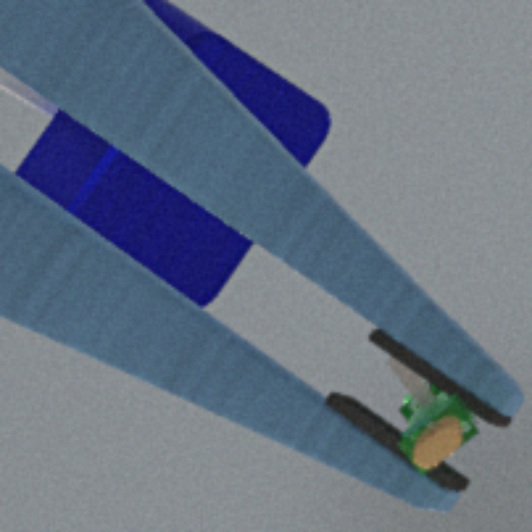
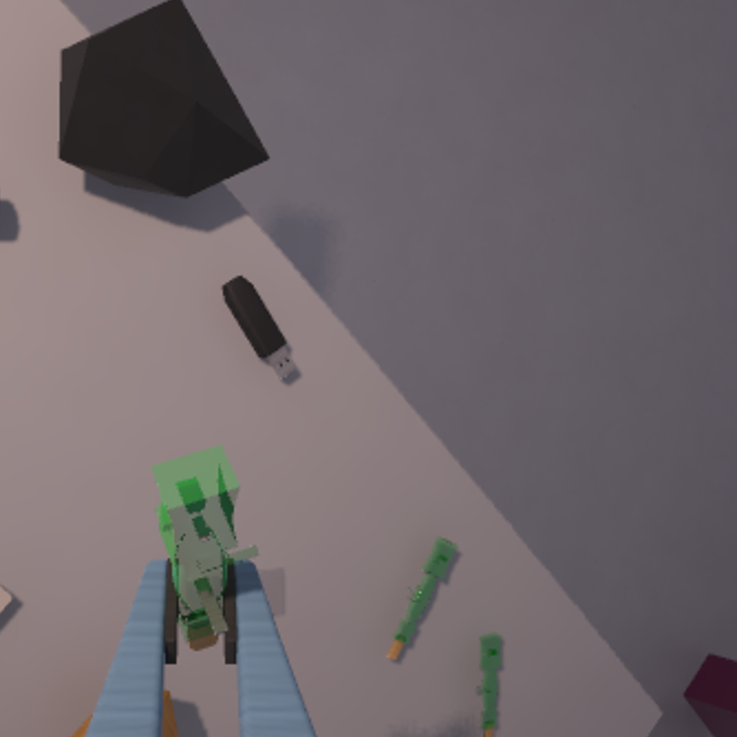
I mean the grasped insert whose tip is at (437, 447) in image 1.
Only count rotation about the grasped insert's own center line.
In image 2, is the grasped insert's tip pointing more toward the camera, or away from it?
away
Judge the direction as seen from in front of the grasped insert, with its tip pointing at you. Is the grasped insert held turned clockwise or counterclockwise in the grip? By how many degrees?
20° clockwise
